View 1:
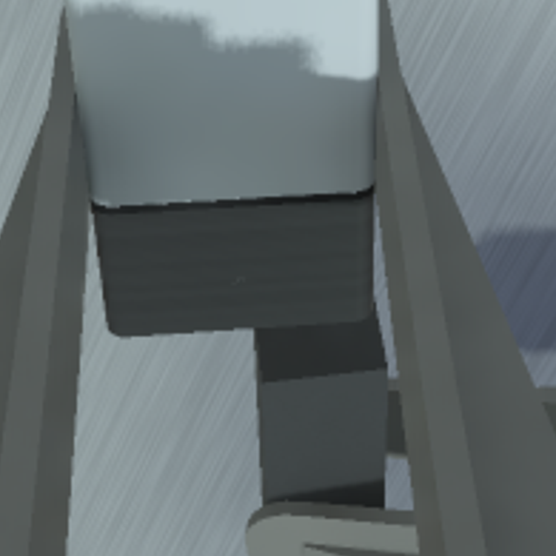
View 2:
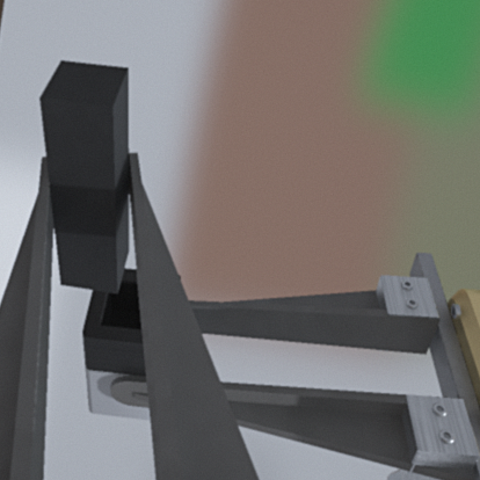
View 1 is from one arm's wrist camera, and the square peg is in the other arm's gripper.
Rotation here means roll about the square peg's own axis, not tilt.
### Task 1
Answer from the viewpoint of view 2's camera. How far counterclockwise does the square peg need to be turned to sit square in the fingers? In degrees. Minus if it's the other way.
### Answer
15
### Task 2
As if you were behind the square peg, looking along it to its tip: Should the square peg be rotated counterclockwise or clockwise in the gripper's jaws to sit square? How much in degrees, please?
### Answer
Counterclockwise, 15 degrees
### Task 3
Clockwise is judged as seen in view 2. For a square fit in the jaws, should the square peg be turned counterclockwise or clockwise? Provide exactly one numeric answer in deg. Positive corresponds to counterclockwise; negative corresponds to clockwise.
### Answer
15
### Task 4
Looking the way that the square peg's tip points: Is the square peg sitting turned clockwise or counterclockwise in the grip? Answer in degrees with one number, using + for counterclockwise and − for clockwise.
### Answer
-15
